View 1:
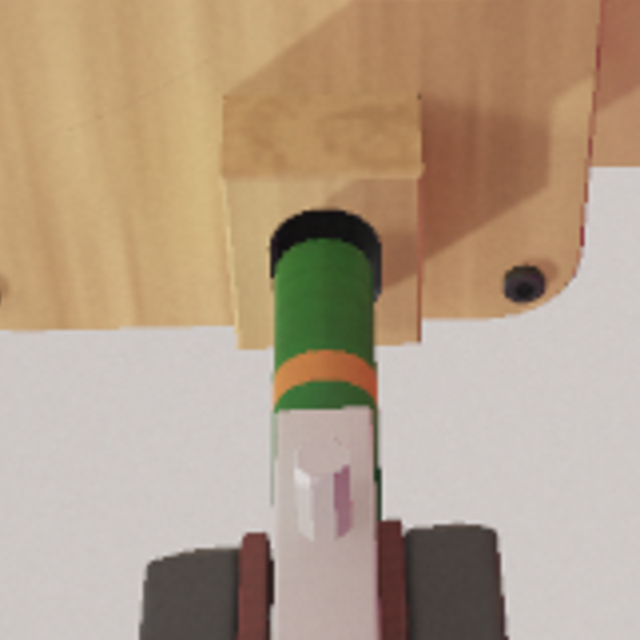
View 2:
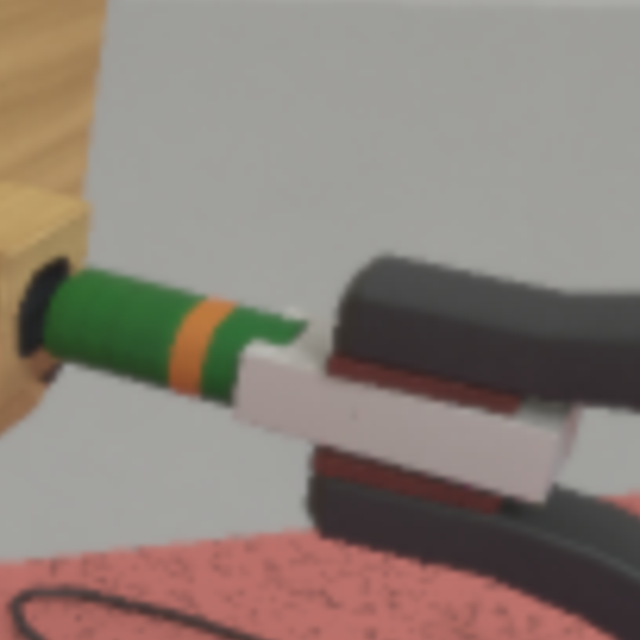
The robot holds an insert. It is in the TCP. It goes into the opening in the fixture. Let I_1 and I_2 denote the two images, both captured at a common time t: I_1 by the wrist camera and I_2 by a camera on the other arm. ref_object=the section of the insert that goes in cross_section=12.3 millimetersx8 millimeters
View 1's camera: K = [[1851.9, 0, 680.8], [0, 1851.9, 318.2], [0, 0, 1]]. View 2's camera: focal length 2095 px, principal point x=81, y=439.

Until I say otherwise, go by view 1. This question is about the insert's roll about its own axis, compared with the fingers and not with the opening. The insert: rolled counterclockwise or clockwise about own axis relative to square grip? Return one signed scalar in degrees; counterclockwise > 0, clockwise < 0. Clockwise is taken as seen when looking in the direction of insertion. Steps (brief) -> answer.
Across its tip, its midline runs from x=278, y=291 to x=371, y=288
Square in the fingers, that would run from x=278, y=293 to x=371, y=286
So it's rolled about 5° clockwise
=> -5
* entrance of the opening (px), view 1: x=326, y=267
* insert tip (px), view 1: x=325, y=290
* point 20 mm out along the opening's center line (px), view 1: x=328, y=446
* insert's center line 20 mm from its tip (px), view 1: x=327, y=473
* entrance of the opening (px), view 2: x=44, y=306
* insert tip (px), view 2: x=69, y=312
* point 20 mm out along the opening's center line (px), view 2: x=237, y=357
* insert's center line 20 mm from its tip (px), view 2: x=264, y=363
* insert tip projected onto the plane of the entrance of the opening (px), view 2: x=43, y=305
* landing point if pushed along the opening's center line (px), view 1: x=324, y=267
